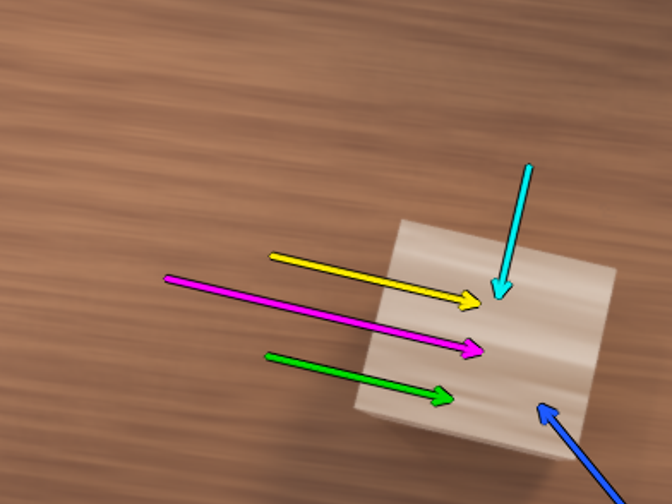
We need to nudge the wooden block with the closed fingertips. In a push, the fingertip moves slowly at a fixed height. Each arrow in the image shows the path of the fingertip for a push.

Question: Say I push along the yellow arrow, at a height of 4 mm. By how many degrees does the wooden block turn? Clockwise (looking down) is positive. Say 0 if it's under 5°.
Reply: 36
